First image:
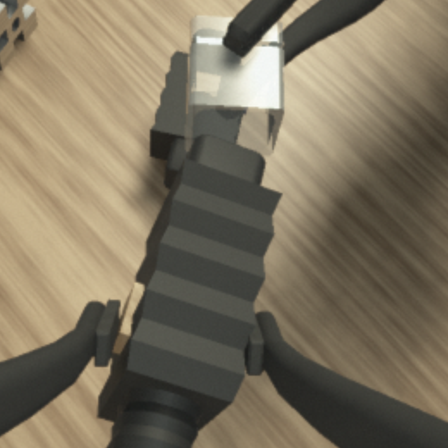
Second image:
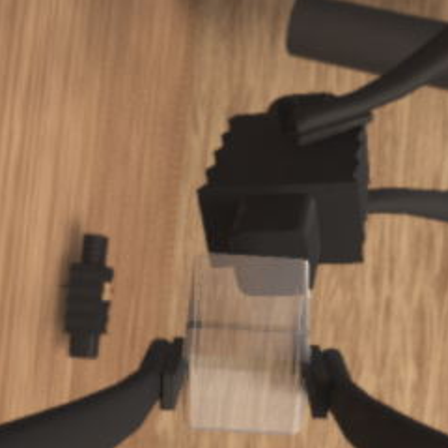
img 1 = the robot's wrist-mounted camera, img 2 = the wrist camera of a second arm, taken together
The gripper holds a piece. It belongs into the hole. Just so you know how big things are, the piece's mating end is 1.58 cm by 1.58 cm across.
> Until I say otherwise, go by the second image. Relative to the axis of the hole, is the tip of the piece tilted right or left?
left
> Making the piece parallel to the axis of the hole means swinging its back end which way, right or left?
left
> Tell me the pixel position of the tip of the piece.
[271, 264]
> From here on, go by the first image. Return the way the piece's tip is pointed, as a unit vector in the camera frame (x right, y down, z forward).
[0.22, -0.85, 0.49]
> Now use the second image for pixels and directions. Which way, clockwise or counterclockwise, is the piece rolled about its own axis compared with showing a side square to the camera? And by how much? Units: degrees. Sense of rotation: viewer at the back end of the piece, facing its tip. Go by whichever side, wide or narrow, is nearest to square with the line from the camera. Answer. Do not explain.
19 deg clockwise
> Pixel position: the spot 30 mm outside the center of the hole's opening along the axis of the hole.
[254, 188]
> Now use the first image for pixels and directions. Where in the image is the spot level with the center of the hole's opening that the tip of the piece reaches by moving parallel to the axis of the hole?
[223, 121]
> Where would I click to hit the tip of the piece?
[223, 162]
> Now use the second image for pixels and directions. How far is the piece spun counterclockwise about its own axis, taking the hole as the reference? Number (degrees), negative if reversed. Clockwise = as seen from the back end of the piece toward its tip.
-12
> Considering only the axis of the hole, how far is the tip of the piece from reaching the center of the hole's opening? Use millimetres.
10.3 mm
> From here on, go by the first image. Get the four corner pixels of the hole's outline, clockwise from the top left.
[195, 108], [277, 112], [266, 152], [191, 149]
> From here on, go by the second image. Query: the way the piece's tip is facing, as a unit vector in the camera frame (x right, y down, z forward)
[-0.14, 0.55, -0.82]
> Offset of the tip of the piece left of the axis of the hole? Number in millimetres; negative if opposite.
-4.1
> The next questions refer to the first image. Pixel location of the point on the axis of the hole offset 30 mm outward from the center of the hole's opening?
[231, 256]
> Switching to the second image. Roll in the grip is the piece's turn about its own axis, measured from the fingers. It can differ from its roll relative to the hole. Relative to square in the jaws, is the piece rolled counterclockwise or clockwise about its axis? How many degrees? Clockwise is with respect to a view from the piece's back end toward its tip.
13 deg clockwise
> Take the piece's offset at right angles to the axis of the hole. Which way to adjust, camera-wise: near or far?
Near.
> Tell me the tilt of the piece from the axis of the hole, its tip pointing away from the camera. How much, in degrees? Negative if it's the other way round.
-12
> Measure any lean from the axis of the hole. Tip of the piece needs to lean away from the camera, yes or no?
Yes
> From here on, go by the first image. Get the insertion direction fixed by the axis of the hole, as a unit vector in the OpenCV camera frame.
[0.02, -0.93, 0.37]
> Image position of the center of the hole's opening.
[232, 131]
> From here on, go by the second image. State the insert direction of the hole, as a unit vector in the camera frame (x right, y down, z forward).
[-0.03, 0.72, -0.69]
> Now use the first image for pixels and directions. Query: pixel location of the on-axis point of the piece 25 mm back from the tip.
[197, 262]
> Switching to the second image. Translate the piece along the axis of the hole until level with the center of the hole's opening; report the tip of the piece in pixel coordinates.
[270, 304]
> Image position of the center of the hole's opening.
[249, 294]
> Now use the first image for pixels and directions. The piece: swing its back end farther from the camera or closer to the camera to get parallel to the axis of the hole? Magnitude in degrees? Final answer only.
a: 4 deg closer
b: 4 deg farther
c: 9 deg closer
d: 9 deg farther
d
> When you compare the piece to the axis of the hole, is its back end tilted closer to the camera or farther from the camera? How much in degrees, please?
9 deg closer
